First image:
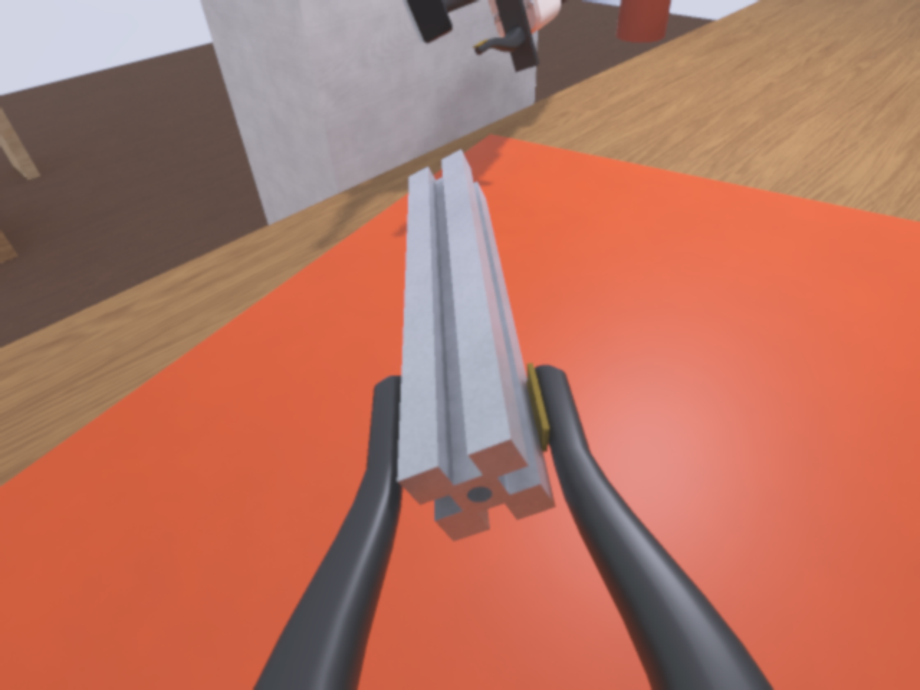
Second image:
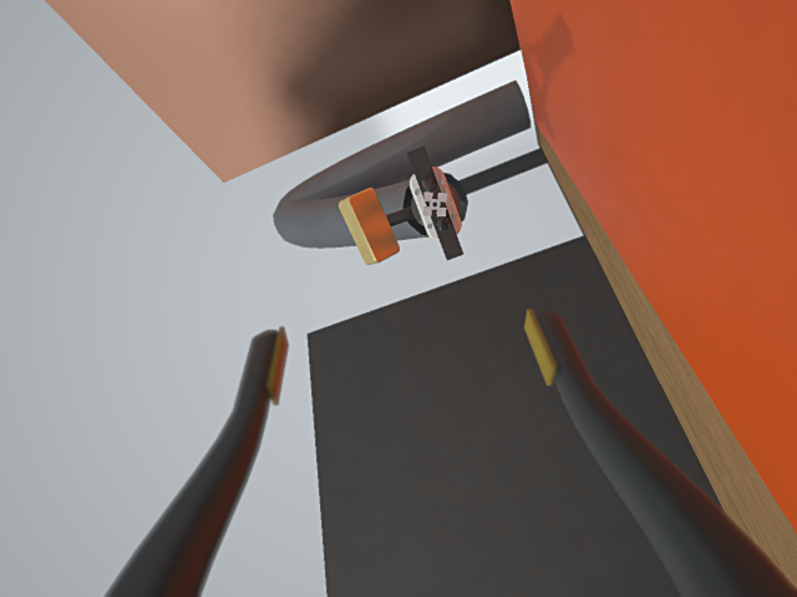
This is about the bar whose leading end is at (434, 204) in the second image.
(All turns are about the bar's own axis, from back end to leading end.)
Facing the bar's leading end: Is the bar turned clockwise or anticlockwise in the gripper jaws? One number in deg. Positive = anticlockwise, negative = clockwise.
-24
